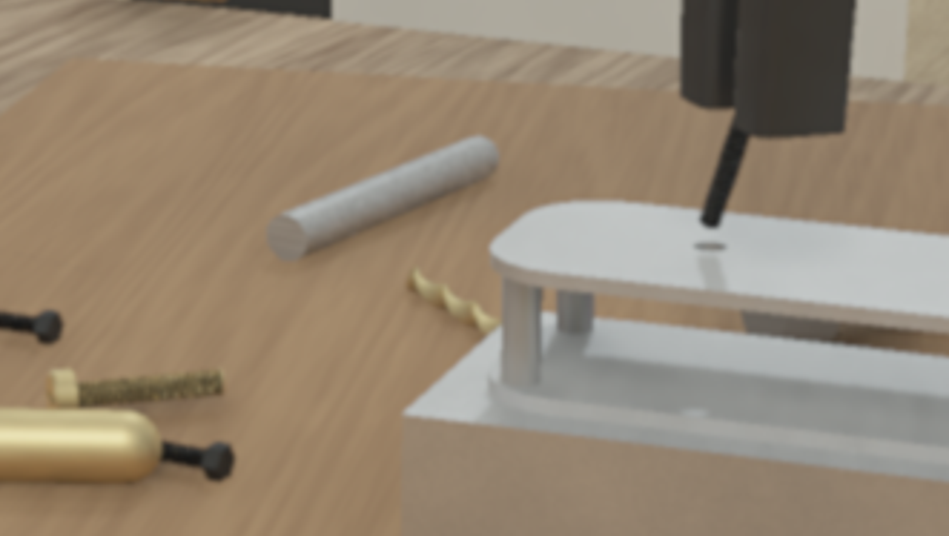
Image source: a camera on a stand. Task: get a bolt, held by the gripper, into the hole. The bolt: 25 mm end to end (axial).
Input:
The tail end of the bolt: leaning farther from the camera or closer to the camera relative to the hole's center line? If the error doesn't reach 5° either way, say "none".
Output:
closer

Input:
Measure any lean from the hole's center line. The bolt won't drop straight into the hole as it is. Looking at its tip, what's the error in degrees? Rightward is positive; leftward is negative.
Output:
-12°

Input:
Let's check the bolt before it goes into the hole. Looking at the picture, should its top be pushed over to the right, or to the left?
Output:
Left

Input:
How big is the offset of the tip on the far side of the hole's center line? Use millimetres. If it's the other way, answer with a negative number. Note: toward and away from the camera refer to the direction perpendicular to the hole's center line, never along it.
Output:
-0.6
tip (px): (709, 222)
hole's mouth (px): (709, 246)
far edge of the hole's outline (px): (710, 242)
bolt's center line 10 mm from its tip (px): (729, 164)
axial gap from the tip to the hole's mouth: 3.4 mm
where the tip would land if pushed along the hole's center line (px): (708, 248)
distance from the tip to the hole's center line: 0.6 mm
